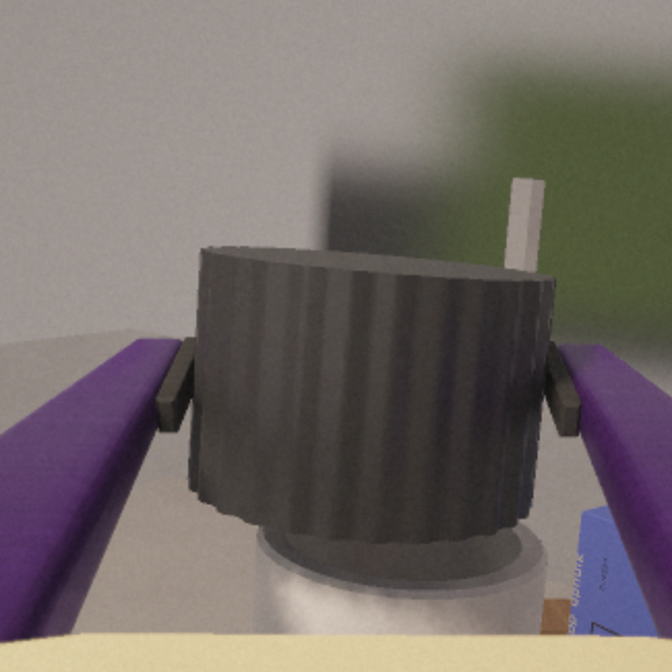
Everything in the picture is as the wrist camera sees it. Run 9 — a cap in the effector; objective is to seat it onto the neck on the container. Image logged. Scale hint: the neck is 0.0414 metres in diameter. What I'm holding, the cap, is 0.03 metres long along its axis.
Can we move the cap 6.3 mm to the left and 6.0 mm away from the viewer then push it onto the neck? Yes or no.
No. That move goes the wrong way. Shift the cap 6.3 mm to the right and 6.0 mm away from the viewer. Then push it straight on.
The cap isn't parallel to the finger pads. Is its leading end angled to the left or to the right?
Left
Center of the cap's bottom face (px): [360, 486]
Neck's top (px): [402, 533]
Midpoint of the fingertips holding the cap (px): [370, 354]
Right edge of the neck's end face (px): [541, 544]
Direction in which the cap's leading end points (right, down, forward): [-0.08, 0.99, 0.15]
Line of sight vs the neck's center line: 70°
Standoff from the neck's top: 8.3 mm
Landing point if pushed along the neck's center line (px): [356, 545]
